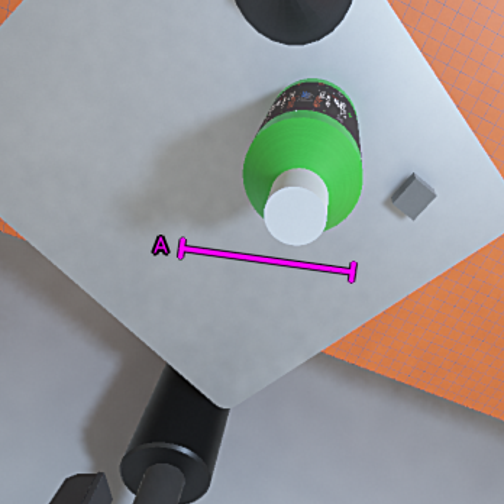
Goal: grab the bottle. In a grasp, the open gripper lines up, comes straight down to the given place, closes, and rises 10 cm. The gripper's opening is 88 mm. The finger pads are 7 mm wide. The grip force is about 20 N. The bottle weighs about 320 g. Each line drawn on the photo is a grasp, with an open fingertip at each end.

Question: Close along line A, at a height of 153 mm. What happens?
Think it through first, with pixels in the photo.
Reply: Open fingertips: (181, 248) and (352, 272)
Way in: clear.
Between the pads: nothing. They close 18 mm to the side of it.
Answer: The fingers miss it, and close on air.
